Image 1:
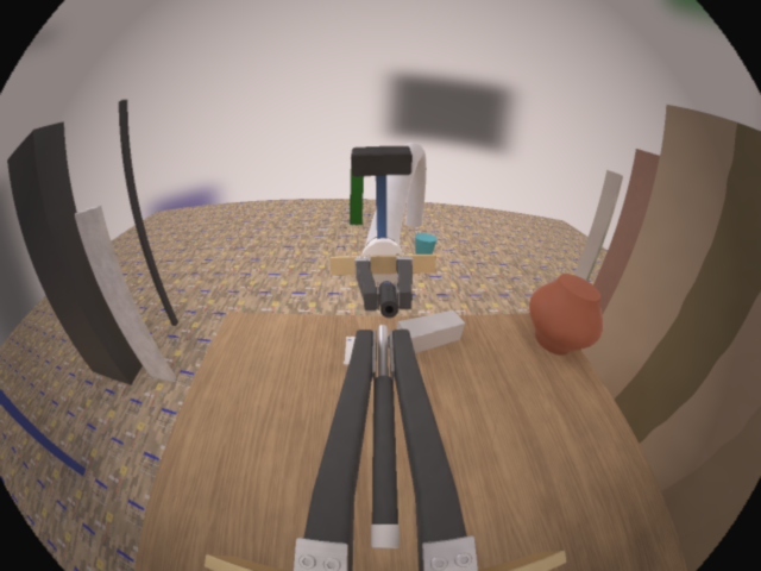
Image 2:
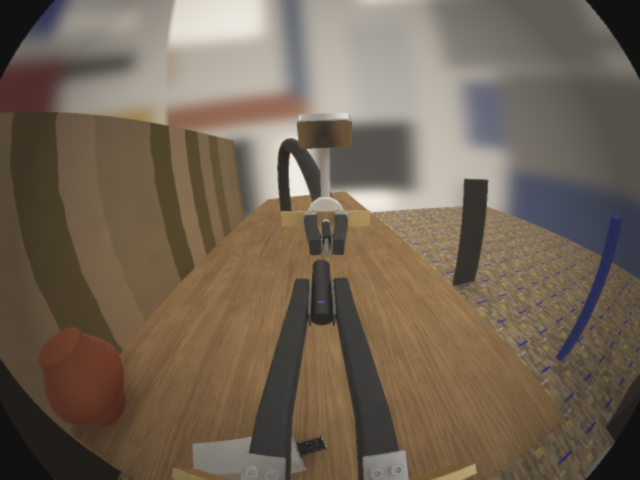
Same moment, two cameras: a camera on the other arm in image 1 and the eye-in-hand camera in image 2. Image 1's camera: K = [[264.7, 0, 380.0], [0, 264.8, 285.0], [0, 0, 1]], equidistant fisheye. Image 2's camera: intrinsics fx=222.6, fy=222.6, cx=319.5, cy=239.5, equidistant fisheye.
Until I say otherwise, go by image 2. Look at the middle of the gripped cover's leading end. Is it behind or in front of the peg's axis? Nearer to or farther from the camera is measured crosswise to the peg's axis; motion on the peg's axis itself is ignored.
behind
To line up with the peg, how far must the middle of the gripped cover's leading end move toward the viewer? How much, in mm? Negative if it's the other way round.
2.0
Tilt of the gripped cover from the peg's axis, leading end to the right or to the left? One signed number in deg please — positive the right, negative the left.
-1
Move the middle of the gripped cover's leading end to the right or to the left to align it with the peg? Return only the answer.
right
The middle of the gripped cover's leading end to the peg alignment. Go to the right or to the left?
right
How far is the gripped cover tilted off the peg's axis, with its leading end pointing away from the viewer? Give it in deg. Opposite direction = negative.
-19
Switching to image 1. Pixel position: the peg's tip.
(382, 328)
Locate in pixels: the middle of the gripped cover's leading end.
(389, 309)
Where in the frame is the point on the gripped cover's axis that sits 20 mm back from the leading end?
(388, 299)
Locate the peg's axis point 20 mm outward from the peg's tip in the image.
(382, 306)
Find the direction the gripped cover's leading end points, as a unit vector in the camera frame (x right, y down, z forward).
[0.02, 0.29, -0.96]
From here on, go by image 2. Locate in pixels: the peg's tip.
(327, 254)
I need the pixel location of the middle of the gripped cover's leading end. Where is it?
(321, 265)
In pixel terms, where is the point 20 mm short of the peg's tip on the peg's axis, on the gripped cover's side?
(327, 263)
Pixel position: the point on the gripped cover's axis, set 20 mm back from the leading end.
(321, 286)
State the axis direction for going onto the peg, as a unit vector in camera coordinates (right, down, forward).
[0.02, -0.29, 0.96]
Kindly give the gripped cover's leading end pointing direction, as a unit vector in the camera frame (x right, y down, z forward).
[-0.01, -0.58, 0.81]
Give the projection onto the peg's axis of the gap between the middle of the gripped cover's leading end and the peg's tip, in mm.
19.0
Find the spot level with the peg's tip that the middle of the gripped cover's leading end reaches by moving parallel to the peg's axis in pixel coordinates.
(321, 256)
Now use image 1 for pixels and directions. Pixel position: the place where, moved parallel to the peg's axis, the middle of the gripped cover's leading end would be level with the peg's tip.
(390, 330)
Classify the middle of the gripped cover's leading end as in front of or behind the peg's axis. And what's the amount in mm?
2.1 mm behind
